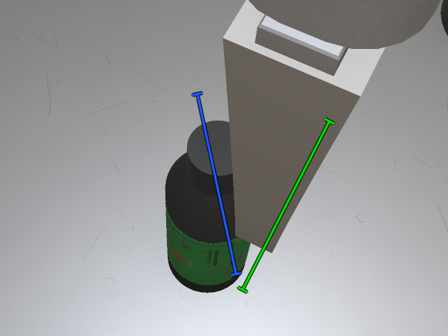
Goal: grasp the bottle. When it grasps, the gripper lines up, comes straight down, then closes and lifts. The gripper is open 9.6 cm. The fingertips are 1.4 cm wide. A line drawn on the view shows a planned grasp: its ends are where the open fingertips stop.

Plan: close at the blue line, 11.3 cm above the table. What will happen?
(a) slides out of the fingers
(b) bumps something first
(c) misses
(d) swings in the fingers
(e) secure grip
e
